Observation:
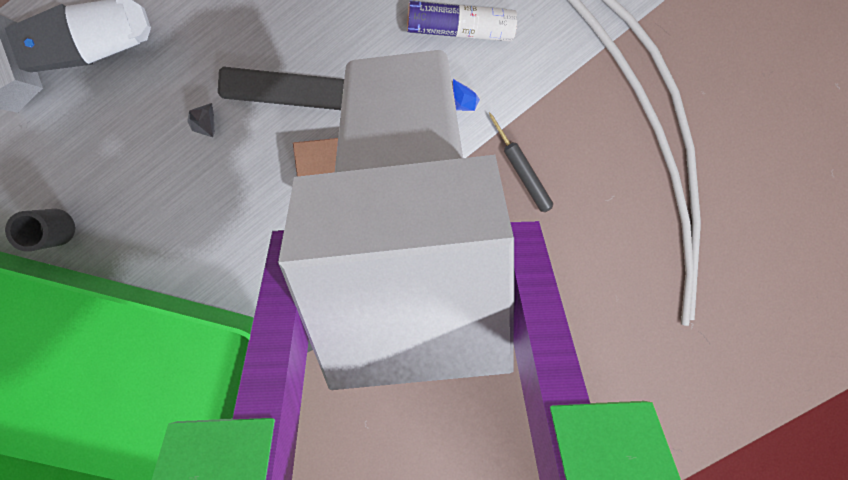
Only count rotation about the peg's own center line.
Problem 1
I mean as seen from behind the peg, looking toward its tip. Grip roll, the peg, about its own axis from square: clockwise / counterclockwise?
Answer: Counterclockwise
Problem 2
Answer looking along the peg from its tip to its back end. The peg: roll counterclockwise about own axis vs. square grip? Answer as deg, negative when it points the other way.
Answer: -6
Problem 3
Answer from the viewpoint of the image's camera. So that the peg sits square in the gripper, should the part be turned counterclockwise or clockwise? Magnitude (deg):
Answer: 6° clockwise
